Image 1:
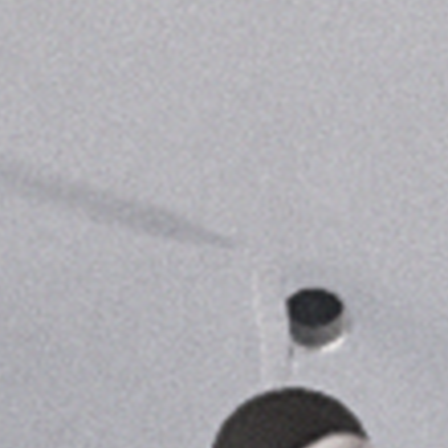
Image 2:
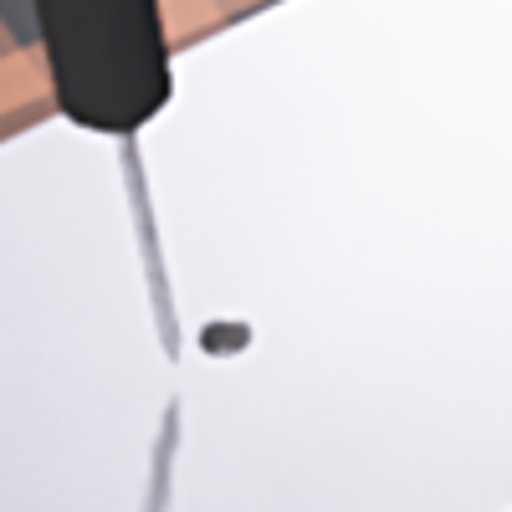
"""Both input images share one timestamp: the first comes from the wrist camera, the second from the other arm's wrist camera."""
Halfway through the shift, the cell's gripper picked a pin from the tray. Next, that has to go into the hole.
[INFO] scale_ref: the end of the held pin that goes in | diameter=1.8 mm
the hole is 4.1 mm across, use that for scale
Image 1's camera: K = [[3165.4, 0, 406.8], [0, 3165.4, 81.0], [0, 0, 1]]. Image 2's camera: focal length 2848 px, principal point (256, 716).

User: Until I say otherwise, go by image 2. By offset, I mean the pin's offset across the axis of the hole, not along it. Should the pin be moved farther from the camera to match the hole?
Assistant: Yes
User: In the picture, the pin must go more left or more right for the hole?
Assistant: More right
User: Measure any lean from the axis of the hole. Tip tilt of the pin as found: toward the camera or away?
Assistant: As found, the tip is tilted 4° toward the camera.
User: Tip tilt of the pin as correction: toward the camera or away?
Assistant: As correction, the tip should be tilted 4° away from the camera.
